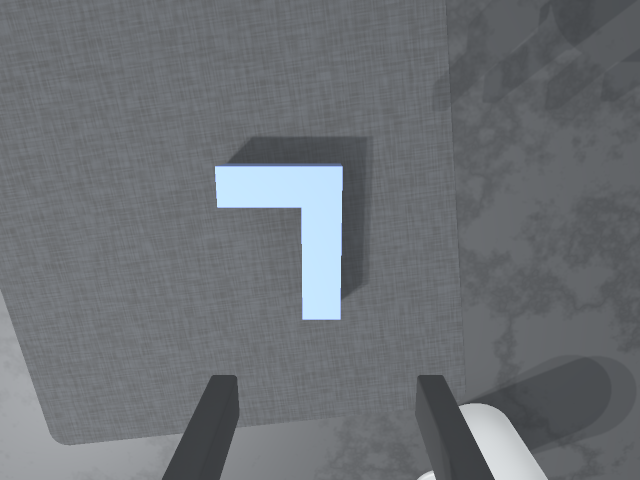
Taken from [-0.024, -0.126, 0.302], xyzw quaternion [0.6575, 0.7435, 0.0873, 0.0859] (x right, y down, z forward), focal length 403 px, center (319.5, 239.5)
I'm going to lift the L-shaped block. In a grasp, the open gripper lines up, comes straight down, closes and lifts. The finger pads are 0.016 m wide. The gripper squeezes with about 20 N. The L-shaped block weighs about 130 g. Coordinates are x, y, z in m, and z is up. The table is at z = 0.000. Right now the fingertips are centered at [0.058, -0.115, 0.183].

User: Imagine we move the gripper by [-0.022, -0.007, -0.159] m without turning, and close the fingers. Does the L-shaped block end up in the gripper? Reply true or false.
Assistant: true

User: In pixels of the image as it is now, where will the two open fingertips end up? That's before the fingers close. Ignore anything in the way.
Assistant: [278, 227] and [362, 226]

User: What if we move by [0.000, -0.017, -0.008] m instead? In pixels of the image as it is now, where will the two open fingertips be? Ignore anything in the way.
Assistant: [197, 373] and [362, 373]

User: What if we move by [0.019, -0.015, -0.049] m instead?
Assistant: [225, 359] and [352, 359]

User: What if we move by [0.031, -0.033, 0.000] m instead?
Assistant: [139, 459] and [305, 459]

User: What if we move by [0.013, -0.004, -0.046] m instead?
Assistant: [249, 355] and [379, 355]

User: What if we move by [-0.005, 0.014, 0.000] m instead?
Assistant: [283, 385] and [459, 385]

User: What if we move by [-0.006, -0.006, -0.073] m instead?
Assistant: [257, 293] and [374, 293]

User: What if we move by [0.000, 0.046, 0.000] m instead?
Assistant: [374, 409] and [549, 408]

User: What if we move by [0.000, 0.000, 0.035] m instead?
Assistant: [210, 478] and [445, 479]
